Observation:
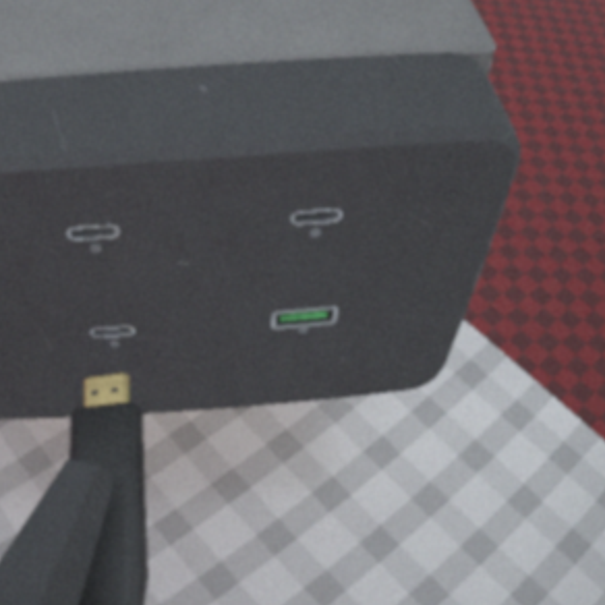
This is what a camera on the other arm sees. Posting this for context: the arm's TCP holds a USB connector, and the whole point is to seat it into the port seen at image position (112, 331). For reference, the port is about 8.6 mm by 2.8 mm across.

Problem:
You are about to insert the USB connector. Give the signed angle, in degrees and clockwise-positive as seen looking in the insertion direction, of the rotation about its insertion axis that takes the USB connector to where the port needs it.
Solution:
+9°
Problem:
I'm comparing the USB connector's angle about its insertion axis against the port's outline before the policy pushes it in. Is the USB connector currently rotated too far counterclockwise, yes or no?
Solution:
Yes.
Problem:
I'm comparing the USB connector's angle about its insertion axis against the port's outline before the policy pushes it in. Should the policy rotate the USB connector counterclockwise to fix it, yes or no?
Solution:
No.
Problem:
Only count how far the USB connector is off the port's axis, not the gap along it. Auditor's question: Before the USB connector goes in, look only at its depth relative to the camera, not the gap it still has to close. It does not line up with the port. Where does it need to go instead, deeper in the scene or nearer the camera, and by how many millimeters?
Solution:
Deeper in the scene, 14.8 mm
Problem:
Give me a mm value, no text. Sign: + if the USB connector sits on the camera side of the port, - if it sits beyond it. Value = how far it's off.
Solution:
14.8
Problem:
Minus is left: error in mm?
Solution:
-1.1 mm
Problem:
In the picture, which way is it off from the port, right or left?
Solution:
left
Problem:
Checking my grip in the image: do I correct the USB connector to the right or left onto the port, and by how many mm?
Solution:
Right, 1.1 mm
